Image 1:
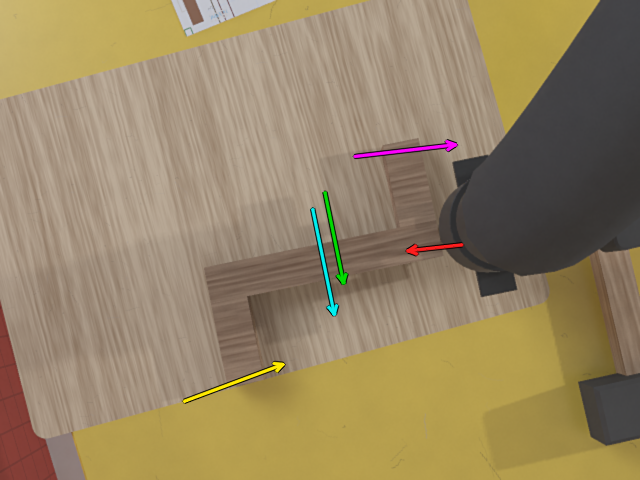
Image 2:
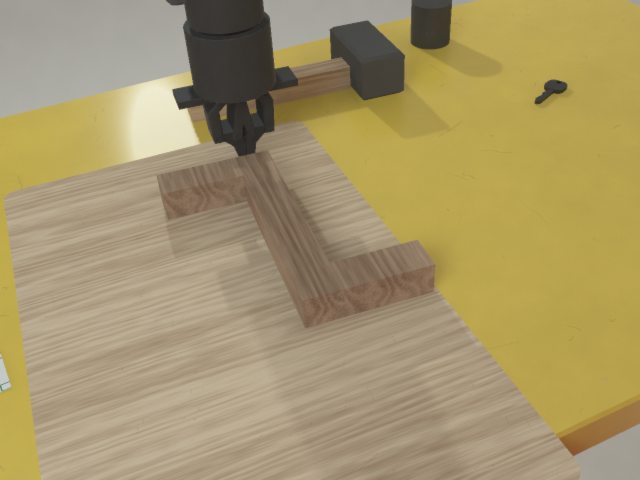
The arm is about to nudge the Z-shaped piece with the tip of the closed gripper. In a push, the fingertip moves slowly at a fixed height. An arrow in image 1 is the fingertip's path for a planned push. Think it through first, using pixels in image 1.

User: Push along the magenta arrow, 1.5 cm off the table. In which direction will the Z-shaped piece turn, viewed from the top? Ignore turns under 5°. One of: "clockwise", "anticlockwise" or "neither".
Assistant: Center of mass: (323, 262)
Path: (355, 156) to (455, 144)
Looking along the push, its line passes 7.4 cm left of the center of mass.
Pushing on the left turns it clockwise.
Answer: clockwise
